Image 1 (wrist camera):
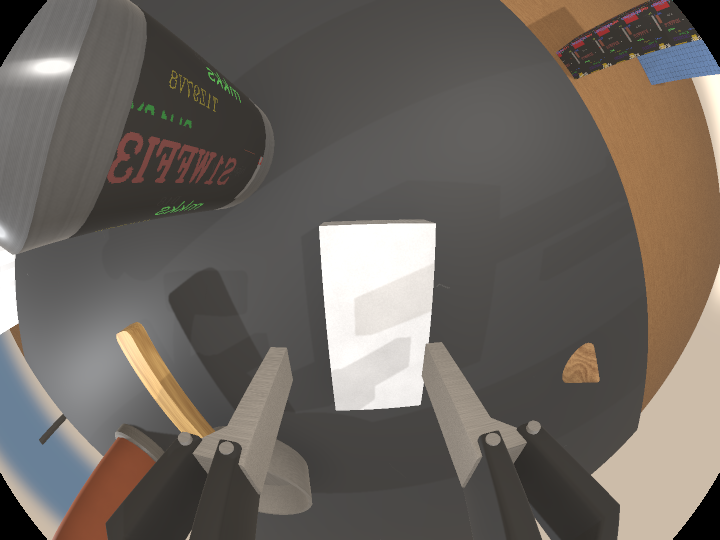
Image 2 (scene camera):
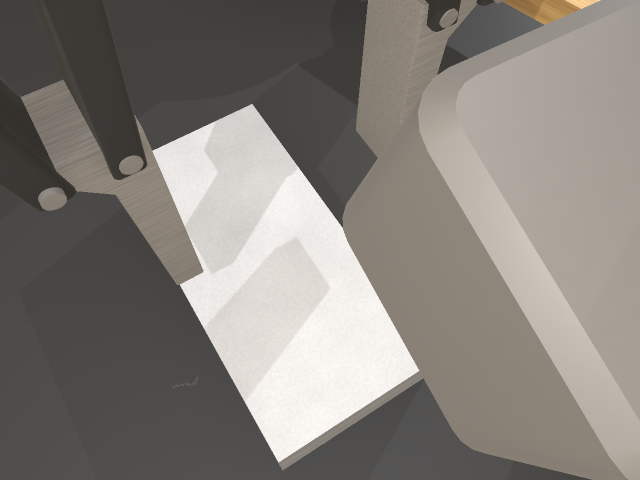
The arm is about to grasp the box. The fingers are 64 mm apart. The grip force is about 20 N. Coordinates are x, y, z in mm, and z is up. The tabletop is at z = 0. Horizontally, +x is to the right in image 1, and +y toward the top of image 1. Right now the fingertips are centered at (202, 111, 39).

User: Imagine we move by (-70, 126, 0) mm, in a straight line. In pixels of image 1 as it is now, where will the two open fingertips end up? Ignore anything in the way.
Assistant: (147, 115) and (262, 81)

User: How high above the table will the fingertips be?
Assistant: 39 mm

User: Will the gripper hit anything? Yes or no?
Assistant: Yes
